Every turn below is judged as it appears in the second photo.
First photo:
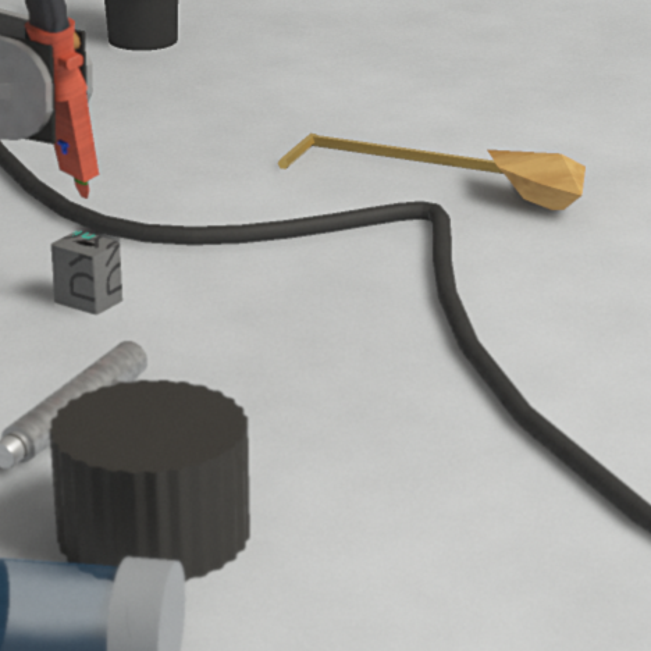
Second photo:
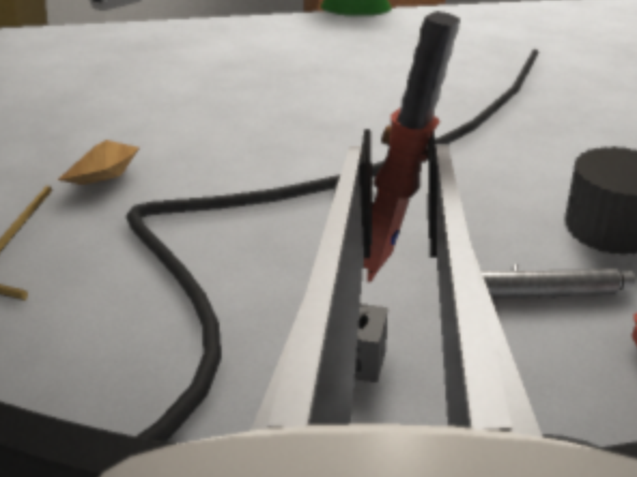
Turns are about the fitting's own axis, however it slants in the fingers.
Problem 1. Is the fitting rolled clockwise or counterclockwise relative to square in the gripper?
Clockwise

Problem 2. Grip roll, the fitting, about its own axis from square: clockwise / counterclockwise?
Clockwise
